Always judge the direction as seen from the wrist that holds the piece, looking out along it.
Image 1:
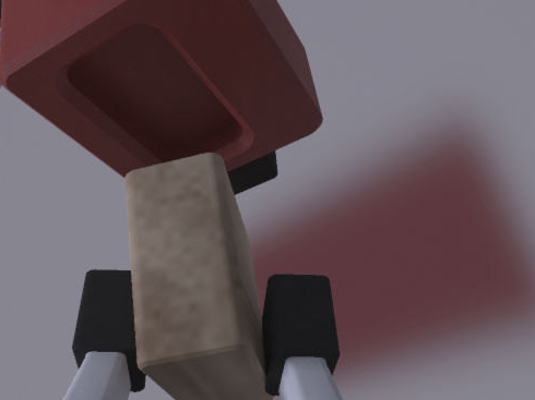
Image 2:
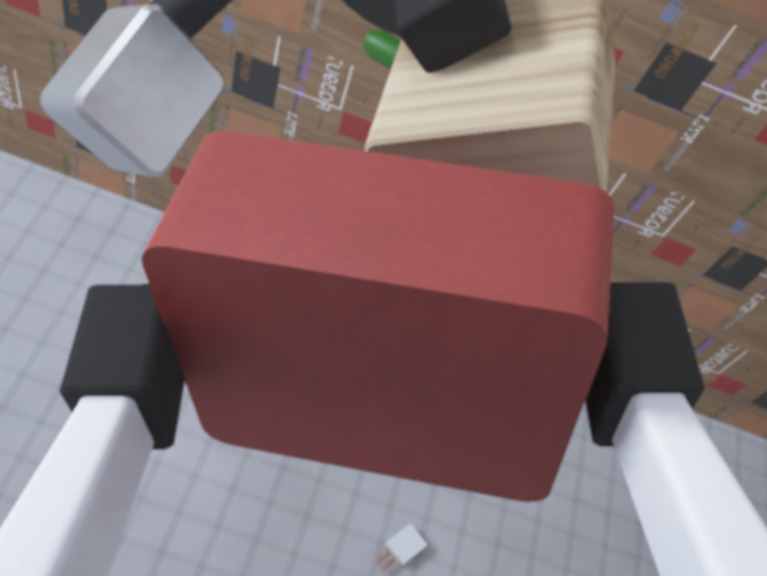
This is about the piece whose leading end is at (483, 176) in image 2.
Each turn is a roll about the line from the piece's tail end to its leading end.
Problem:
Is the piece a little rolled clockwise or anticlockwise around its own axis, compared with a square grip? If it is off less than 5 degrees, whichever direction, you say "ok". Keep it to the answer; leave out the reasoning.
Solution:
anticlockwise
